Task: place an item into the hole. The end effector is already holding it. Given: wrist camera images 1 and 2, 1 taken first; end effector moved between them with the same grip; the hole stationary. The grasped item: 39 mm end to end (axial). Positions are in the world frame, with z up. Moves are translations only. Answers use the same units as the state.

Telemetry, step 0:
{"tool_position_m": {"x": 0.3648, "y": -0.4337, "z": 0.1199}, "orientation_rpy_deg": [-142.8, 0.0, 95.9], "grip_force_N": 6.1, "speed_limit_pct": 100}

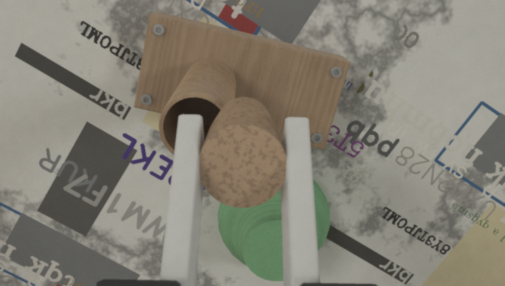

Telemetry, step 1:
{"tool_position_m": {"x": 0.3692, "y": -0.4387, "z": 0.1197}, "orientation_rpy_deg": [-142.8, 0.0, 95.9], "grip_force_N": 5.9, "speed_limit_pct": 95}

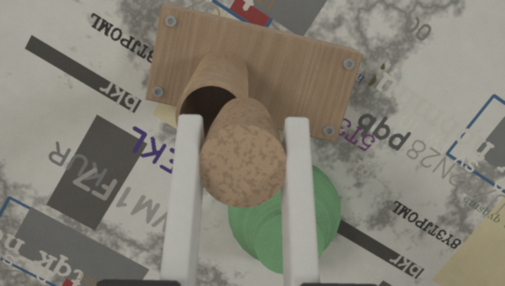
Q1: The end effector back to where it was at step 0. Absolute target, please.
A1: {"x": 0.3648, "y": -0.4337, "z": 0.1199}

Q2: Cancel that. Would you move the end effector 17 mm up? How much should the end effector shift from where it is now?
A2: {"x": 0.0000, "y": 0.0000, "z": 0.0170}
